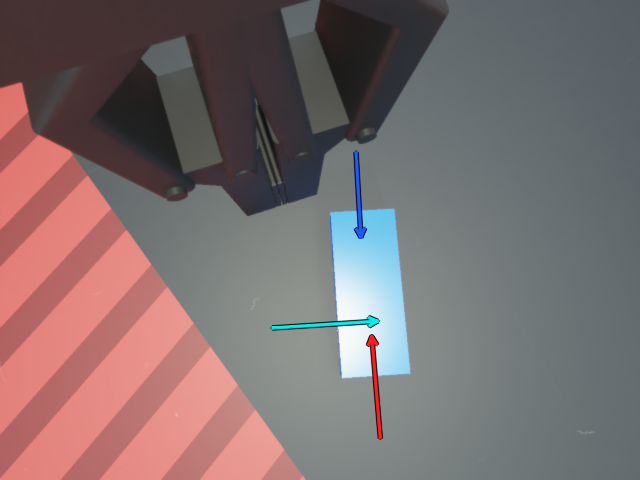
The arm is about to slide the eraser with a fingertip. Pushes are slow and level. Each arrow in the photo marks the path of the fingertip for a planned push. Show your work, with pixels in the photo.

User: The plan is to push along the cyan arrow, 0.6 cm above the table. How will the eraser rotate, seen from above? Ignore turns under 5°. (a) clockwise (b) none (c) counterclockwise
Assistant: Center of mass: [367, 291]
Path: [272, 327] to [377, 321]
Looking along the push, its line passes 1.1 cm right of the center of mass.
Pushing on the right turns it counterclockwise.
Answer: c
